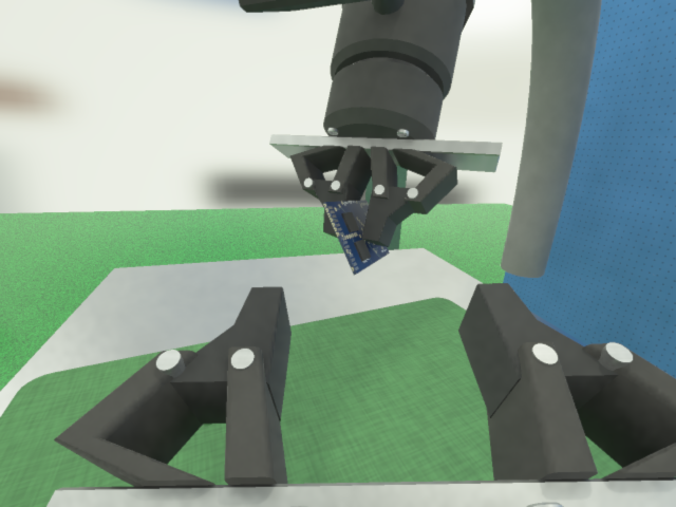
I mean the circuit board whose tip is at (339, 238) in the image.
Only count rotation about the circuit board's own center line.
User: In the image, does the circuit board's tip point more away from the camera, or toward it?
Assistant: toward

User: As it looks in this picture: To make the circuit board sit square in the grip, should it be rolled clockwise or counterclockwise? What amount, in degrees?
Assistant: clockwise, 31°
